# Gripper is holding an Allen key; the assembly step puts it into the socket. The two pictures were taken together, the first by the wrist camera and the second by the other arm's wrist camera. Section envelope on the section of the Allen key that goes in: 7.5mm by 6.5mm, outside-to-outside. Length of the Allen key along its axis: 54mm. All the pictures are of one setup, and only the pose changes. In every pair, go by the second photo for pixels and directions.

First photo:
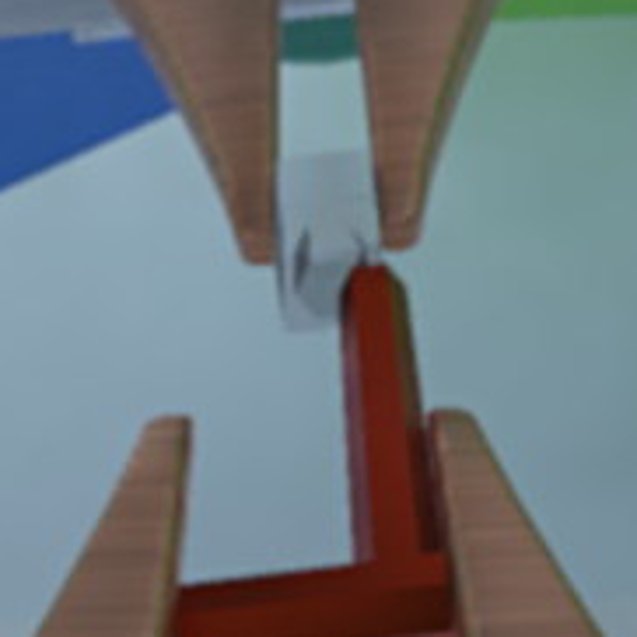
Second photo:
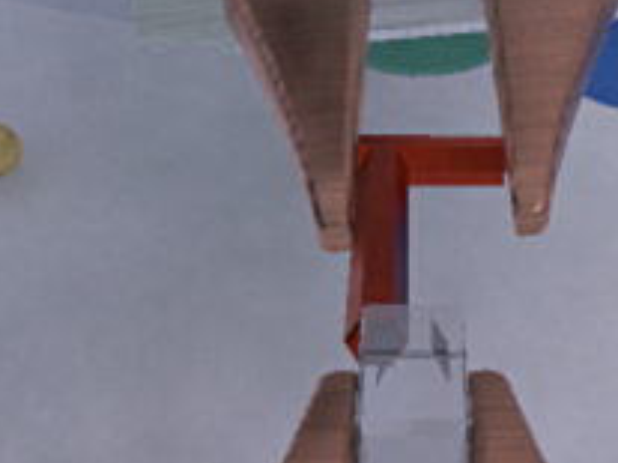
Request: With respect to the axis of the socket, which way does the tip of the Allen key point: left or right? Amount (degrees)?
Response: 0.0°
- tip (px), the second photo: [376, 344]

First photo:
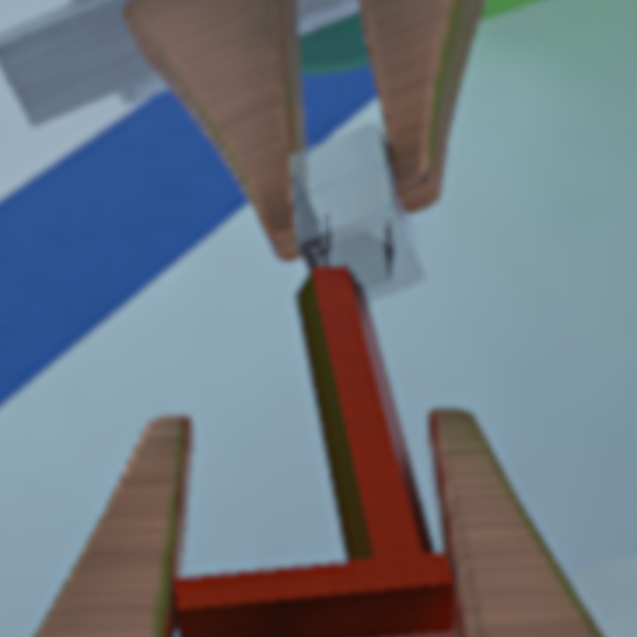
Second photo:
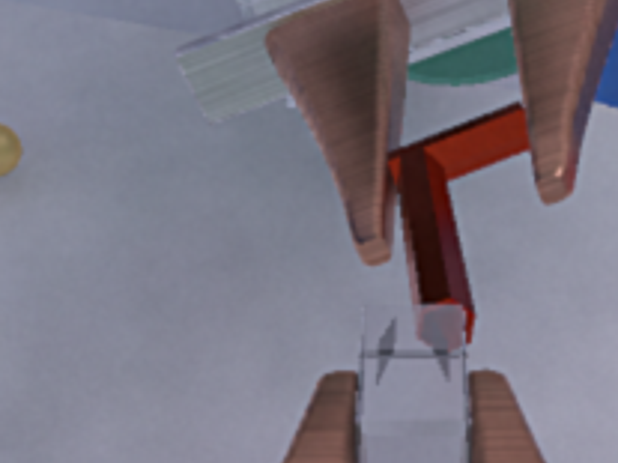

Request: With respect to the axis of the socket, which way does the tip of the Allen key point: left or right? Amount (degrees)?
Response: right, 3.3°
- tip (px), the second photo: [446, 328]

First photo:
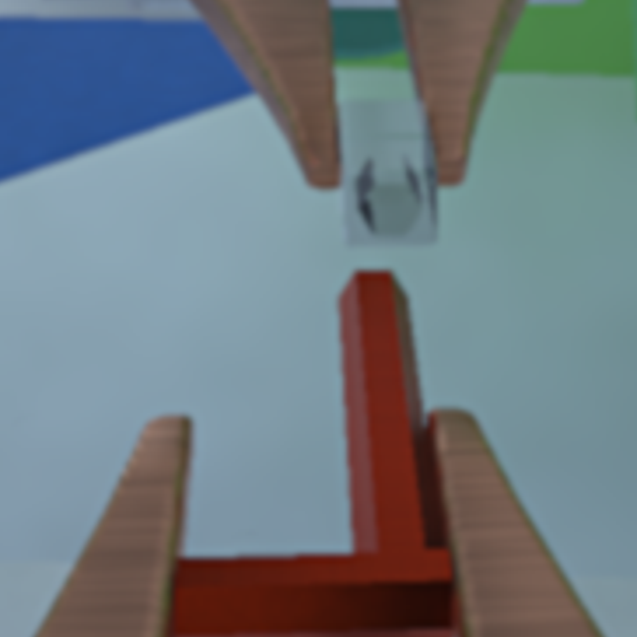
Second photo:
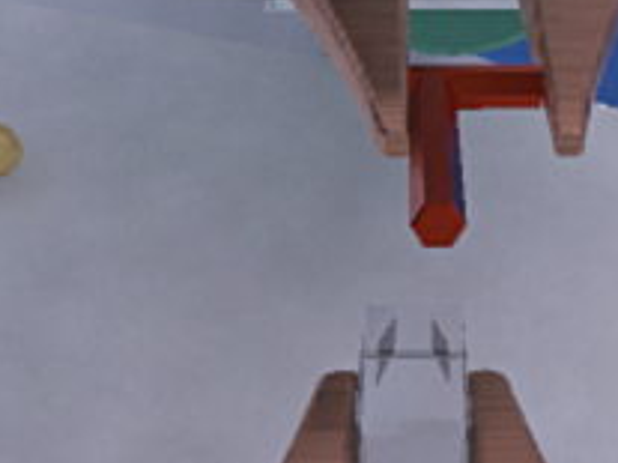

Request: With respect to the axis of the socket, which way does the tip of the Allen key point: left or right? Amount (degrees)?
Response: 0.0°
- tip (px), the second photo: [438, 227]

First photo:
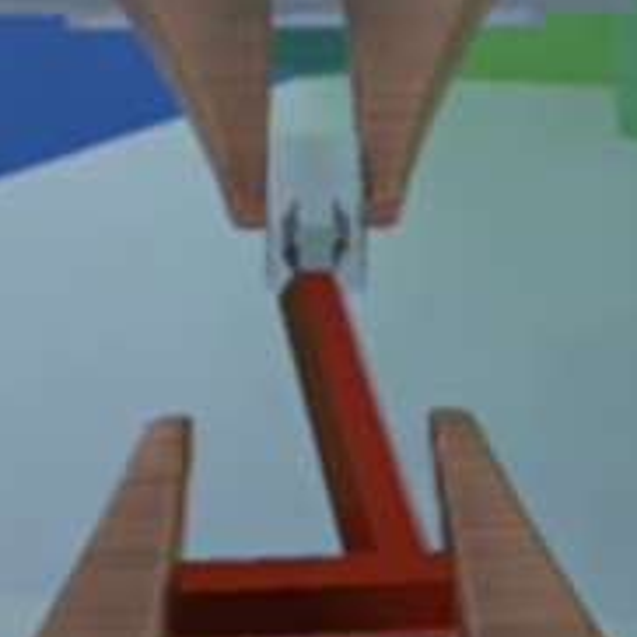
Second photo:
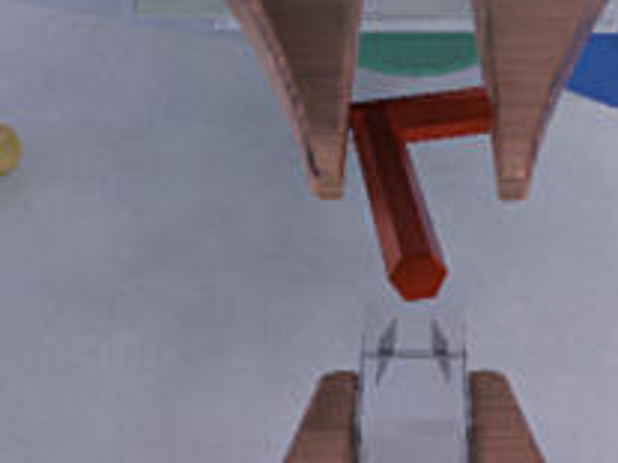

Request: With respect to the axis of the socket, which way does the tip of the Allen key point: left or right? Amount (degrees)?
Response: right, 7.4°
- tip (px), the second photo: [419, 278]

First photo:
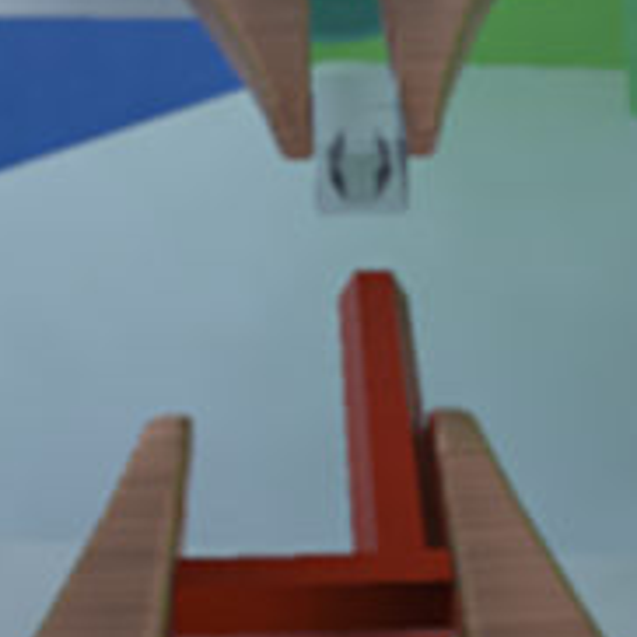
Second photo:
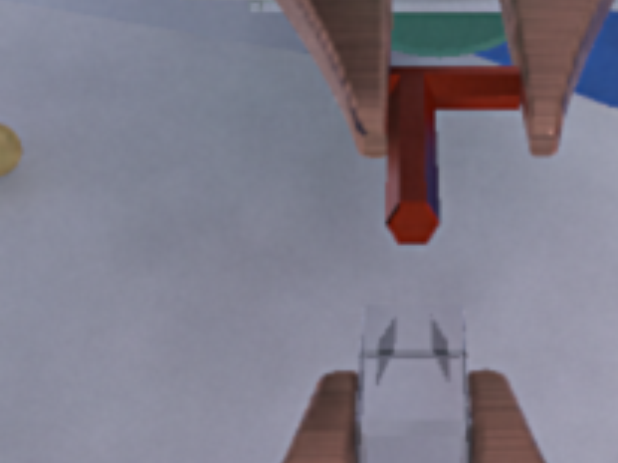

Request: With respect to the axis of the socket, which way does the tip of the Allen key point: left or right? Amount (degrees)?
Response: 0.0°
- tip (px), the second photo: [412, 225]
